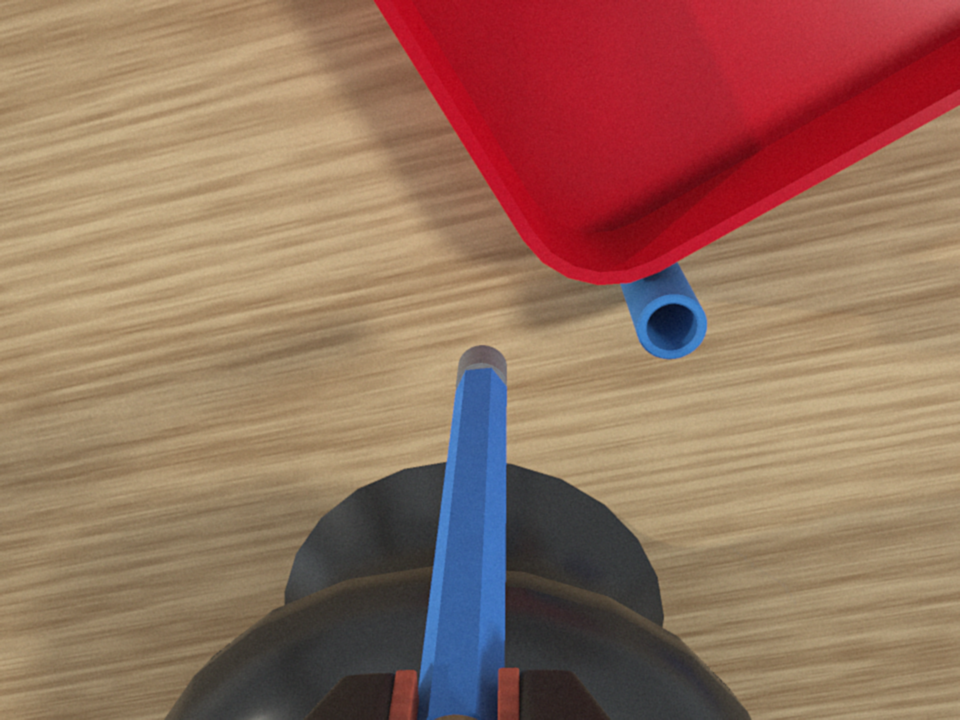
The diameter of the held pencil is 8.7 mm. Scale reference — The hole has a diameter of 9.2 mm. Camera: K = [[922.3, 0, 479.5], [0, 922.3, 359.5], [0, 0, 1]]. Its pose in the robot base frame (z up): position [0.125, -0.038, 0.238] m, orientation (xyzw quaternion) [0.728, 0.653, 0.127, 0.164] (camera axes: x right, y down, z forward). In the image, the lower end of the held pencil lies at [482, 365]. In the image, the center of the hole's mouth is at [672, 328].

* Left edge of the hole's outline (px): [646, 332]
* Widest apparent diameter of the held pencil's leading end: 38 px
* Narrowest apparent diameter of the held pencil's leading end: 34 px
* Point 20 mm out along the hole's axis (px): [692, 374]
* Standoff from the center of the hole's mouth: 6.4 mm
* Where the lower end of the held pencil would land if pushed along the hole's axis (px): [483, 351]
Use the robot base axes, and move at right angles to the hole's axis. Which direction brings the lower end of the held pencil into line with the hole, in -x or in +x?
-x
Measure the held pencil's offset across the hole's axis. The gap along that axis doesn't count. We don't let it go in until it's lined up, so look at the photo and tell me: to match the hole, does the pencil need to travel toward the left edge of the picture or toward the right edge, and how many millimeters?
Toward the right edge, 34.4 mm
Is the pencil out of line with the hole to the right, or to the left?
left
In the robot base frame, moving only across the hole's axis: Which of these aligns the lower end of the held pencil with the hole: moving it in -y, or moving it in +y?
+y
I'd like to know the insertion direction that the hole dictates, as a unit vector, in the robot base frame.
[0.00, 0.00, -1.00]
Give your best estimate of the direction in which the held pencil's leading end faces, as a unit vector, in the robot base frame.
[0.00, 0.00, -1.00]
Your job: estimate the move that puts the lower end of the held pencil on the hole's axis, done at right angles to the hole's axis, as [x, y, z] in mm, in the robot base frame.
[-1.0, 34.4, 0.0]
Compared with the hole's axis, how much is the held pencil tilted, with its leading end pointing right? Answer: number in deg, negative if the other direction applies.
0.0
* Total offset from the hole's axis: 34.5 mm
